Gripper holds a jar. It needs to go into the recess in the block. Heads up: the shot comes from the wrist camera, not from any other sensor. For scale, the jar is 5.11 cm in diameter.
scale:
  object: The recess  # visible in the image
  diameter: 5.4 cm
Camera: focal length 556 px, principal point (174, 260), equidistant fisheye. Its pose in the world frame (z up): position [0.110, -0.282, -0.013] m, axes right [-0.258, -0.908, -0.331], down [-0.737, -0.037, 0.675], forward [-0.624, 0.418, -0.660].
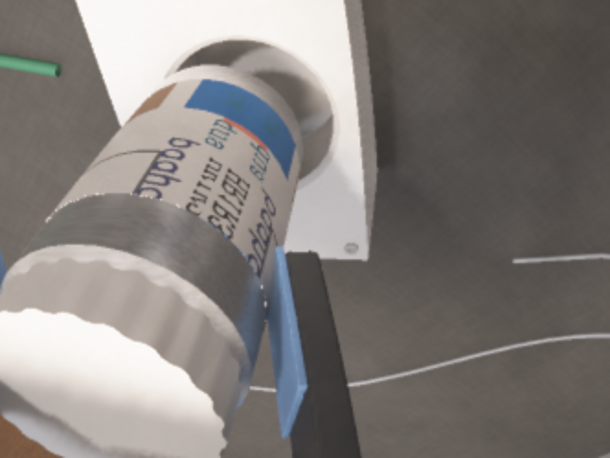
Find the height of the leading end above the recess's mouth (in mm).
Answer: 8.1 mm

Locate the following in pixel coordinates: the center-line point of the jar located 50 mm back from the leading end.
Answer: (172, 240)

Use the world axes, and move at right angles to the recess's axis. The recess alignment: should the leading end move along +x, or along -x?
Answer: +x

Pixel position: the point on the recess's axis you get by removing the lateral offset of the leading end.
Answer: (239, 135)

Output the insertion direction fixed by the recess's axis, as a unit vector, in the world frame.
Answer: [0.00, 0.00, -1.00]

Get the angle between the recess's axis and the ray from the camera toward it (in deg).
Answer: 32.7°

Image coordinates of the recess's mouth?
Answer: (246, 122)

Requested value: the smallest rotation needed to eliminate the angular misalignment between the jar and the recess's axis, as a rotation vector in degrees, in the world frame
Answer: [-4, -4, 0]

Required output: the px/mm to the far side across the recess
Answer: 2.7

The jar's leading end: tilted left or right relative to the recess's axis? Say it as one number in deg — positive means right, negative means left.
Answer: -1.0

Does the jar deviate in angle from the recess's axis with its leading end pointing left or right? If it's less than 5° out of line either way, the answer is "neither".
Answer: neither

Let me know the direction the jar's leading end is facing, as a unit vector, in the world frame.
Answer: [-0.07, 0.07, -1.00]

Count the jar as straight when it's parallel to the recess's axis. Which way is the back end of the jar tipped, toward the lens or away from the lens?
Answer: Toward the lens

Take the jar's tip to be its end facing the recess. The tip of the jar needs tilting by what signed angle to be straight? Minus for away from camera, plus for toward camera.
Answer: +5.4°

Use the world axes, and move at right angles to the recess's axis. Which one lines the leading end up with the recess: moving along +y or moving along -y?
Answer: -y

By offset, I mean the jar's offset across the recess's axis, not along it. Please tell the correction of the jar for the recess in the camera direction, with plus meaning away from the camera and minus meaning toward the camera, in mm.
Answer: -5.5 mm

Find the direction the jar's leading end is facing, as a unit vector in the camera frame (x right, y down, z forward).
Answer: [0.29, -0.62, 0.73]

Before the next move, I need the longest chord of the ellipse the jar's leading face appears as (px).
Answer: 154 px

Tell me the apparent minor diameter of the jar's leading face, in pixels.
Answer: 132 px

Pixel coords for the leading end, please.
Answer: (219, 142)

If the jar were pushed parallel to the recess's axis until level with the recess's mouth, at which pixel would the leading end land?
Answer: (226, 128)

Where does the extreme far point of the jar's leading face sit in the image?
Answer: (192, 197)

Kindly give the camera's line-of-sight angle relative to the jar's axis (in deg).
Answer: 30.3°
